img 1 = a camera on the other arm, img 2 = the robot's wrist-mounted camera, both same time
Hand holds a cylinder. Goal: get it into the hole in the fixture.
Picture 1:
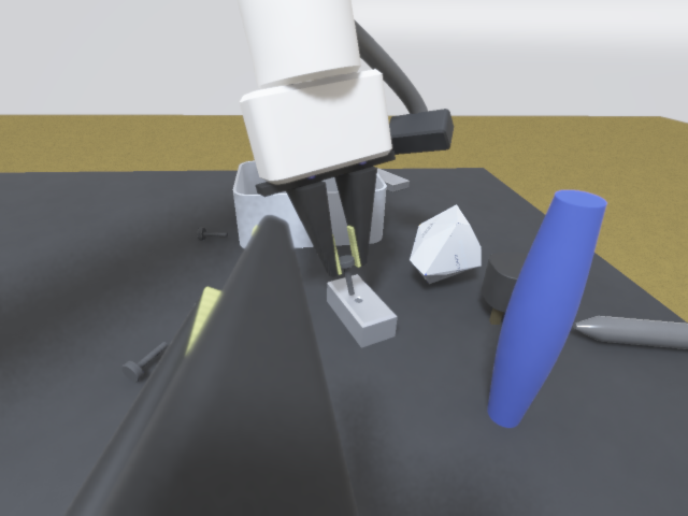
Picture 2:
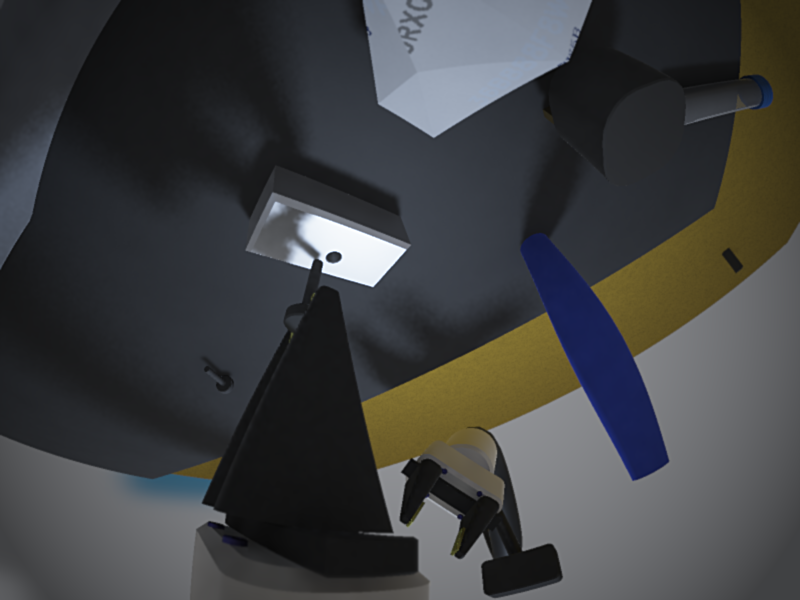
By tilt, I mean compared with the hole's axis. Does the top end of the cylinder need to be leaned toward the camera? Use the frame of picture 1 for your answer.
Yes
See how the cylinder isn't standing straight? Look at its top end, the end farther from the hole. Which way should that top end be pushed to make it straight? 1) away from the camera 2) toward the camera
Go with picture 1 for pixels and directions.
2
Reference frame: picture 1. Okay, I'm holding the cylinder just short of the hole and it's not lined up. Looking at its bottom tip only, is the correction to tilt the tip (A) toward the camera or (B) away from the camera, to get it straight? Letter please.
B
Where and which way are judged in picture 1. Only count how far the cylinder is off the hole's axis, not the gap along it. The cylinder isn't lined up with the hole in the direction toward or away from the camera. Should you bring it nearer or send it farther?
Nearer
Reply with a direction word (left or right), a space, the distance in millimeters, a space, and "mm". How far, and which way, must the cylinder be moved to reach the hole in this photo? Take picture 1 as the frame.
right 5.0 mm
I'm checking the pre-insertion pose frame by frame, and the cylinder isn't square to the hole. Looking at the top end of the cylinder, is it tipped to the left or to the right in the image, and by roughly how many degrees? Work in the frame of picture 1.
To the left, about 12°
